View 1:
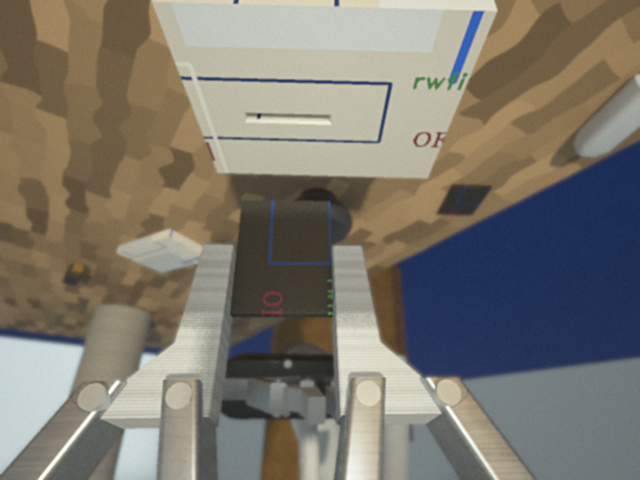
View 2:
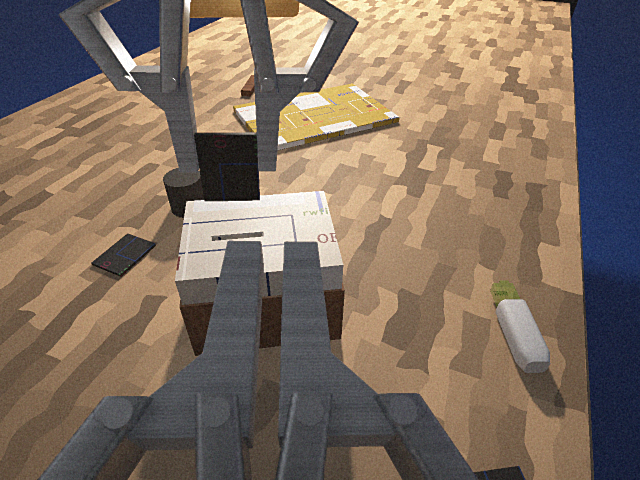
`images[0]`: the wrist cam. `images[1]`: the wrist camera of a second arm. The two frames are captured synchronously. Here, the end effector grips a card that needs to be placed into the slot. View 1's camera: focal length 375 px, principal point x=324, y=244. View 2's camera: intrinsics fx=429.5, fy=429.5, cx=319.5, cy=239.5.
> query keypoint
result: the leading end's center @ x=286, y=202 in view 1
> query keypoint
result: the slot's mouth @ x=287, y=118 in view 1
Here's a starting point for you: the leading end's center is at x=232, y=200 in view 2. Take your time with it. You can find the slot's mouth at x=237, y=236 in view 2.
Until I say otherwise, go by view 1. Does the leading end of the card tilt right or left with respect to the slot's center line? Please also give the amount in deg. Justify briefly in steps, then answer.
Leading end at x=286, y=202
30 mm back along its center line: x=282, y=308
If it were straight, that would be at x=277, y=308
The difference has a component of 5.1 px right
At about 4.23 px/mm, that's 5.1 / 4.23 = 1.2 mm
Its tail end leans asin(1.2 / 30) = 2° that way, so its leading end points left
Answer: Left, 2 deg
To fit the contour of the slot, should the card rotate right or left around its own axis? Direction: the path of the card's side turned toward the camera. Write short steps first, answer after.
Across its leading end, its midline runs from x=242, y=201 to x=329, y=203
Matched to the slot, that would run from x=242, y=202 to x=330, y=202
So it's rolled about 2° right
Answer: Left
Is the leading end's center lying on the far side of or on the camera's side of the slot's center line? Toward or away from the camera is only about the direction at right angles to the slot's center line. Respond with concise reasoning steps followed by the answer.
View 1: leading end at x=286, y=202, slot at x=287, y=118
View 2: leading end at x=232, y=200, slot at x=237, y=236
Let g be the gap along the axis, d the offset away from view 1's camera, and s the offset to the right in view 1
s ≈ 1.7 mm
In view 1 it looks 21.8 mm out along the axis: 0.7 g + 0.71 d - 0.01 s = 21.8
In view 2 it looks 16.0 mm out along the axis: 0.76 g - 0.63 d - 0.15 s = 16.0
Solving: g = 25.8 mm, d = 5.3 mm
Answer: Far side
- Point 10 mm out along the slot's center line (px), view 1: x=285, y=144
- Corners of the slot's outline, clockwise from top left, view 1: x=245, y=114, x=329, y=116, x=329, y=123, x=246, y=120
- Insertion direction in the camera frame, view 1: [0.02, -0.89, 0.46]
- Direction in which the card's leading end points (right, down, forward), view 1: [-0.02, -0.89, 0.46]
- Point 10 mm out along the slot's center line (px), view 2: x=234, y=220
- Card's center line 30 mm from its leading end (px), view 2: x=226, y=138
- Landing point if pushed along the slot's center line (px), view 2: x=239, y=243
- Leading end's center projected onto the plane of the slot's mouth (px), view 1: x=292, y=132
